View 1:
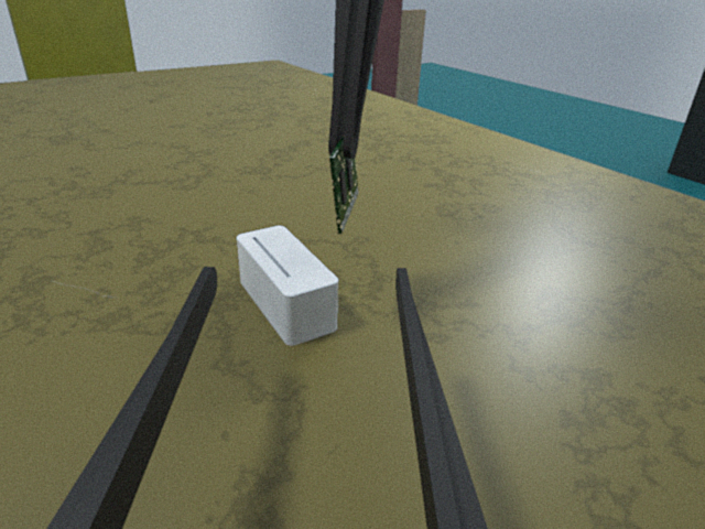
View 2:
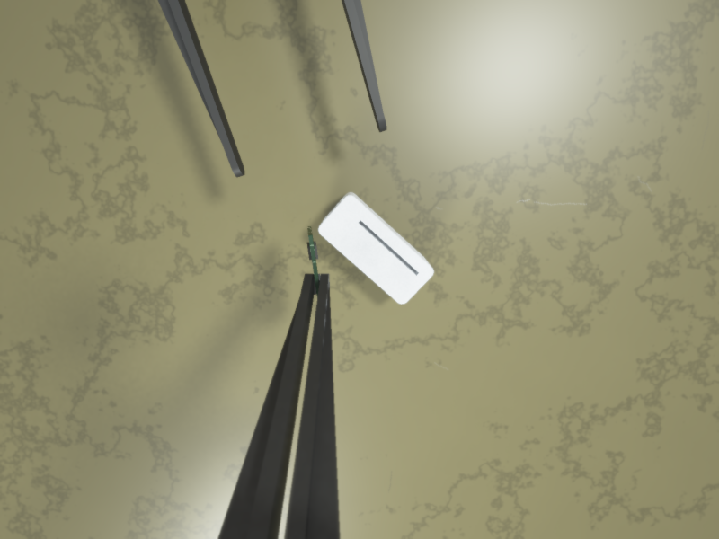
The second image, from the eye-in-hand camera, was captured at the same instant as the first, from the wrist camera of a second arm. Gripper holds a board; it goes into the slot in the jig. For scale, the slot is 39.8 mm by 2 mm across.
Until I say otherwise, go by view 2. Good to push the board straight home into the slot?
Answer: No. Swing the board's back end 6.7 degrees to the left, pivoting on its leading end. Twist it 41.0 degrees anticlockwise, as seen from its back end. Shift the board 34.4 mm to the right and 5.4 mm toward the top of the picture. Then slide it straight in.
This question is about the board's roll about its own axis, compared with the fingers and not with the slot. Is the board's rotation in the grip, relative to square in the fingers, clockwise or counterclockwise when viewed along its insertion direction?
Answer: Counterclockwise
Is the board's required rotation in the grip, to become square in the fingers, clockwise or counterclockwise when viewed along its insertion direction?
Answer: Clockwise
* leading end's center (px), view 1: [349, 212]
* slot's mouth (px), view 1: [270, 255]
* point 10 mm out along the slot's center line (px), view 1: [269, 236]
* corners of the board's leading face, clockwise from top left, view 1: [355, 193], [358, 193], [341, 234], [337, 234]
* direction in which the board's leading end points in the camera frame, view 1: [0.09, 0.86, 0.50]
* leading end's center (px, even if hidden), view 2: [315, 270]
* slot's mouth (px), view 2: [388, 248]
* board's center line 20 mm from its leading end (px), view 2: [316, 280]
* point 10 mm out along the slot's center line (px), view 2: [390, 252]
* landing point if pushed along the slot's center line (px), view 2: [319, 258]
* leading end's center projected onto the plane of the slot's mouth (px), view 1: [347, 263]
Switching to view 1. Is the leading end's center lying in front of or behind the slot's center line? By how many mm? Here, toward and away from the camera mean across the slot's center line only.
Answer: in front, 7.6 mm
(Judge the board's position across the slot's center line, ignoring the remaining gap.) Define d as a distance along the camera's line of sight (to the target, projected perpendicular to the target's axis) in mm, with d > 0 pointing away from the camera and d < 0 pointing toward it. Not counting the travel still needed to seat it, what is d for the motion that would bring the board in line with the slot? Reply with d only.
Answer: 7.6
